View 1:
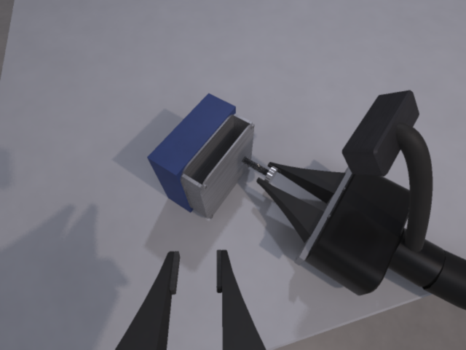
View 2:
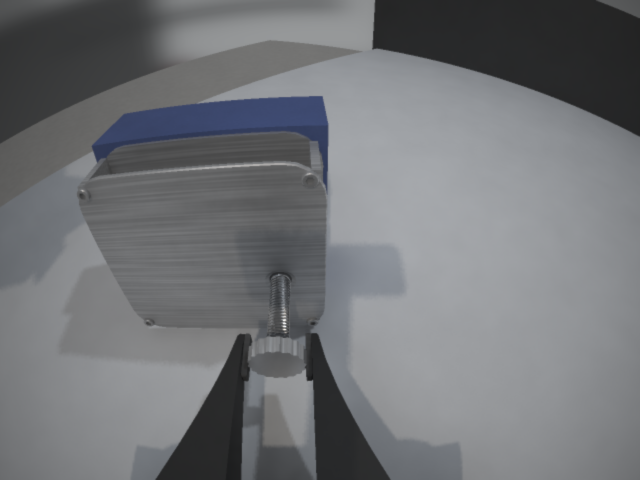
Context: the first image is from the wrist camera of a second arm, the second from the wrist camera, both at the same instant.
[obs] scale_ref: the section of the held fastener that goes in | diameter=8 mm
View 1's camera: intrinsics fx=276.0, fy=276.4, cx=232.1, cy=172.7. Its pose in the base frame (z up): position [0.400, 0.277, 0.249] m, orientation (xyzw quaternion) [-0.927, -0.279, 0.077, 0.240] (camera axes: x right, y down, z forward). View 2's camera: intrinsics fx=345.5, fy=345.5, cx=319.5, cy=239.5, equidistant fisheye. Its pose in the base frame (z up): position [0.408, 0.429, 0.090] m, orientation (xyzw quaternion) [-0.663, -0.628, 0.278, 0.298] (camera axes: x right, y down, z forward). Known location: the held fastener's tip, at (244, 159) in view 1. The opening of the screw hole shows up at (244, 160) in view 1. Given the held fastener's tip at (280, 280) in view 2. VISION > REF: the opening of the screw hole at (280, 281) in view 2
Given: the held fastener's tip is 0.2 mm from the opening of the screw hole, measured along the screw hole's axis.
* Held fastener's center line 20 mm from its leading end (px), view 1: (259, 168)
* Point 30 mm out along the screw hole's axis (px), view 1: (267, 173)
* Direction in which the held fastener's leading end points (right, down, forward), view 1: [-0.82, -0.49, 0.28]
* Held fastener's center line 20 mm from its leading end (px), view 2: (278, 322)
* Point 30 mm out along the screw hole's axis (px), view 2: (278, 347)
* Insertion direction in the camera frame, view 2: [-0.06, -0.67, 0.74]
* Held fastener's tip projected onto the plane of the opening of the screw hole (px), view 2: (280, 279)
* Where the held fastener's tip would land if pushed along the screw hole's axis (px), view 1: (244, 159)
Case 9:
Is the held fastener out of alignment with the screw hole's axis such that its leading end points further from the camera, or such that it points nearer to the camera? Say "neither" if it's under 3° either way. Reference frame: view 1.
neither
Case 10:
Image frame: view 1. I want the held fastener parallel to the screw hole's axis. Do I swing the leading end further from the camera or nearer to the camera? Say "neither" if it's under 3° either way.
neither
